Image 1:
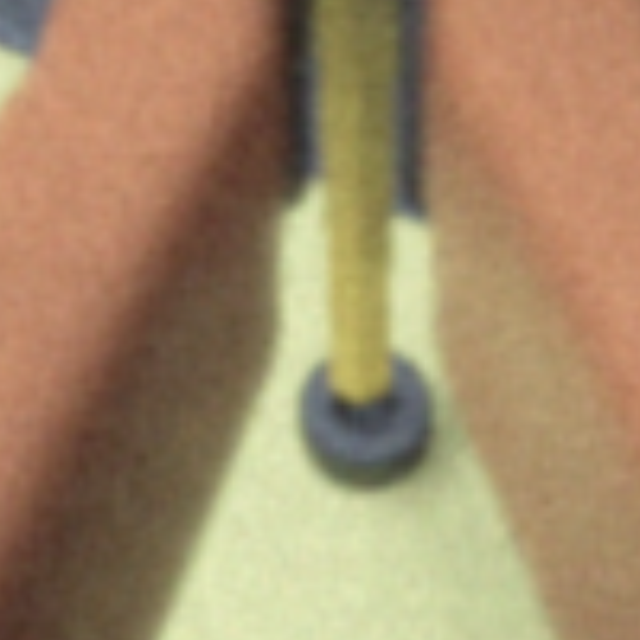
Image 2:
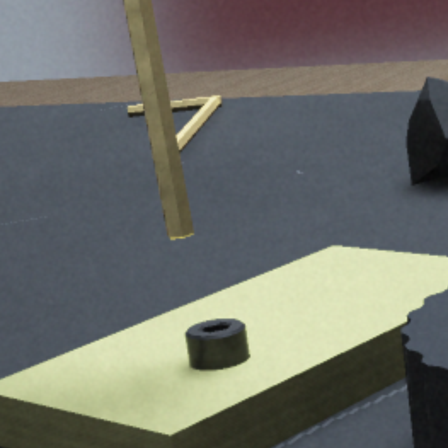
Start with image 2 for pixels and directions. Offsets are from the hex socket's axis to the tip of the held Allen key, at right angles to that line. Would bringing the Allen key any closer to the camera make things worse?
No
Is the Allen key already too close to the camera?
No
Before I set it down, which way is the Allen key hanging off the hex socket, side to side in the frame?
Left
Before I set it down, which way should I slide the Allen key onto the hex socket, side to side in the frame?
Right
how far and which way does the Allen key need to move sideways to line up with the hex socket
2.7 mm right
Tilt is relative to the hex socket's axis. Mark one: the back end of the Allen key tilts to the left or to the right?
left
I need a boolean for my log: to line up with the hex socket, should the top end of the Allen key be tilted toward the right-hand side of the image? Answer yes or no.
yes
